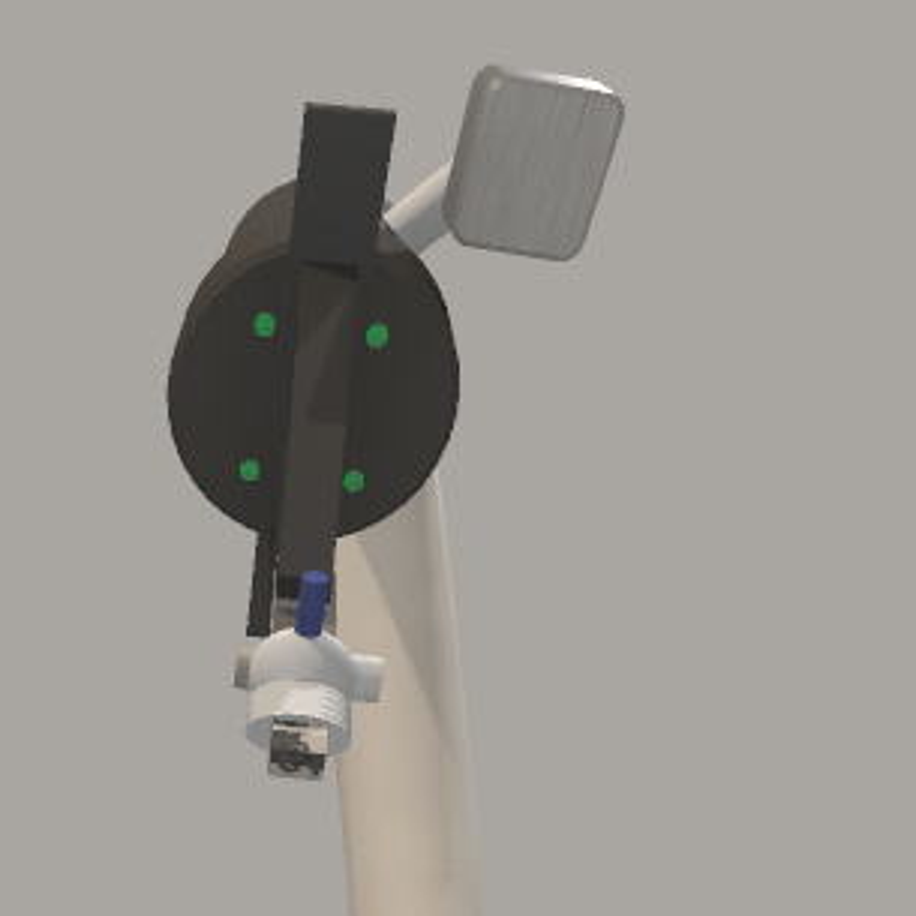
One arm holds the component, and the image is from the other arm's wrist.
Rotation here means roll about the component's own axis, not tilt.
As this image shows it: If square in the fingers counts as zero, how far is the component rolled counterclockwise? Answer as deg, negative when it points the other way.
0
